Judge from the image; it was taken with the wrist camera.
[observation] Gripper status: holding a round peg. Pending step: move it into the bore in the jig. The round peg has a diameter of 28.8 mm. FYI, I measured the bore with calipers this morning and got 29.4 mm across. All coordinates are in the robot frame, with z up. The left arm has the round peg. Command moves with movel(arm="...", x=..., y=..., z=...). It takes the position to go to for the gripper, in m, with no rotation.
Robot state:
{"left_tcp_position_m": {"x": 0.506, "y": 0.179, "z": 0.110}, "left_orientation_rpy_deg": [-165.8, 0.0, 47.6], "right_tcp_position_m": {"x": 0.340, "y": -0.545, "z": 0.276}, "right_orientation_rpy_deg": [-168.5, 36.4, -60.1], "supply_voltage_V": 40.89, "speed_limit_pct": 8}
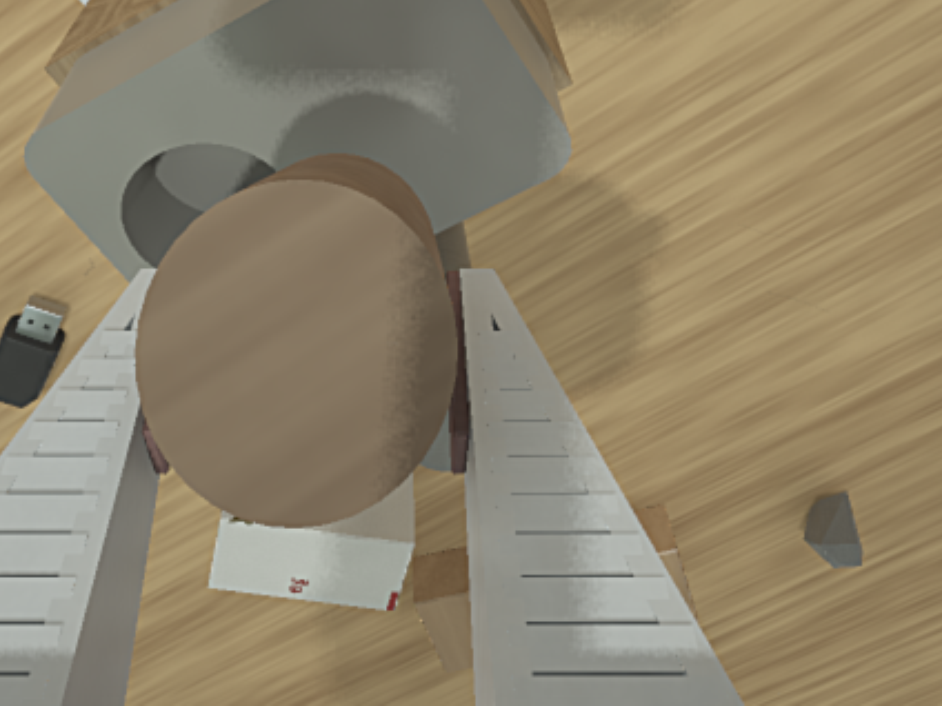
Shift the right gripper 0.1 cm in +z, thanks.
movel(arm="right", x=0.340, y=-0.545, z=0.277)

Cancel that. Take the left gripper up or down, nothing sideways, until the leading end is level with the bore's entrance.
movel(arm="left", x=0.506, y=0.179, z=0.091)
